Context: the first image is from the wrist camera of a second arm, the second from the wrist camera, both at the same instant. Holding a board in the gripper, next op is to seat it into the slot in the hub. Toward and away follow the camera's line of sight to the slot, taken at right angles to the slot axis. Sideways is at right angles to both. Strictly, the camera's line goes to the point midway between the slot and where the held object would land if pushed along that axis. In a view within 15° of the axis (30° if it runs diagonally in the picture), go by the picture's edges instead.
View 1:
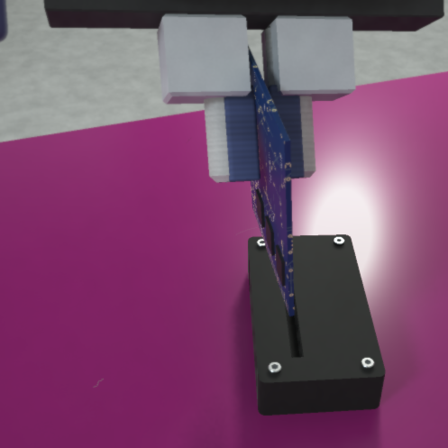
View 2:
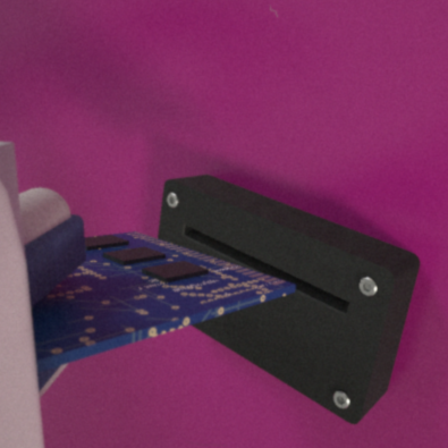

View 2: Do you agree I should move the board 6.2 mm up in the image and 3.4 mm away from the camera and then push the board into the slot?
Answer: No. That move goes the wrong way. Tilt the board's tail end 6 degrees down in the image and 2 degrees towards the camera, pivoting on its leading end. Twist it 9 degrees clockwise, as seen from its tail end. Move the board 6.2 mm down in the image and 3.4 mm away from the camera. Then push it straight in.

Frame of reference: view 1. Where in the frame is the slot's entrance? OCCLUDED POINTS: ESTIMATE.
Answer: (289, 299)

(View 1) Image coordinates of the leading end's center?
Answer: (271, 257)

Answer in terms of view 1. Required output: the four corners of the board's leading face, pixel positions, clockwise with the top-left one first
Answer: (252, 209), (257, 208), (293, 314), (288, 315)

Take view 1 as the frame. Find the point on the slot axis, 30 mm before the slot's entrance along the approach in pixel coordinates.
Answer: (292, 232)

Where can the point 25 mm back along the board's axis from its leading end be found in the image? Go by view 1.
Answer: (268, 201)

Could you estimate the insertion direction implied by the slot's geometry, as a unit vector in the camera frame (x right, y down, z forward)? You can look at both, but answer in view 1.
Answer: [-0.06, 0.77, 0.64]

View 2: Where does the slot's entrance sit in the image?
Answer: (256, 265)

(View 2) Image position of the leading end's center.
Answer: (204, 257)

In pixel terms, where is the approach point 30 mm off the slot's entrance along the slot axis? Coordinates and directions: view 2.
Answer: (171, 297)

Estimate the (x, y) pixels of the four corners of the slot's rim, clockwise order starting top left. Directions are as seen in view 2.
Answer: (184, 225), (348, 302), (345, 314), (183, 235)

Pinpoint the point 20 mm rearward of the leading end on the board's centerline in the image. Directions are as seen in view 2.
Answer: (129, 270)

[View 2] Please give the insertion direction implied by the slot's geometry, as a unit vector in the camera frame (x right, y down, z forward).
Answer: [0.57, -0.10, 0.82]

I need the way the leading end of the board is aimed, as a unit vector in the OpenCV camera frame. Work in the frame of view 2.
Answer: [0.63, -0.01, 0.78]

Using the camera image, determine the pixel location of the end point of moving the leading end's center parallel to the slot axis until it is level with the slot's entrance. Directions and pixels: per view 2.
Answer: (257, 239)

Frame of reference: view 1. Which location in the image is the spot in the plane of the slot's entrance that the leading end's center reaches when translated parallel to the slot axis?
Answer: (270, 301)

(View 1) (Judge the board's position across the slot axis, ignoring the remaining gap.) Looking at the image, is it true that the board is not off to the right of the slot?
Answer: Yes

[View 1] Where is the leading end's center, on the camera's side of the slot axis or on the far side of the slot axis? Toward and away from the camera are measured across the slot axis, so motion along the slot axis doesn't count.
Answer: camera's side
